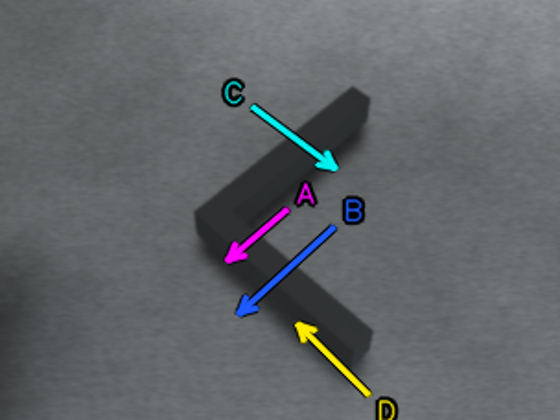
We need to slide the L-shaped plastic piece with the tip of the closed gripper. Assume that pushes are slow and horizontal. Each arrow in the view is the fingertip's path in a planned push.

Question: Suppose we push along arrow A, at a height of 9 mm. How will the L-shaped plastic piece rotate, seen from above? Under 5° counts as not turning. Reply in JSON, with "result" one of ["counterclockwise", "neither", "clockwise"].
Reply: {"result": "neither"}
